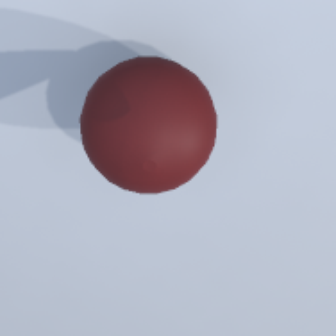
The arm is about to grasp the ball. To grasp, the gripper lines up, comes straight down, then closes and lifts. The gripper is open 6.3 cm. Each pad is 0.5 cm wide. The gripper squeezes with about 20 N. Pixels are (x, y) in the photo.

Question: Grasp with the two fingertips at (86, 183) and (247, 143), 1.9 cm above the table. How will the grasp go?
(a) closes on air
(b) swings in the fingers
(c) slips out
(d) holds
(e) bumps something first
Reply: c
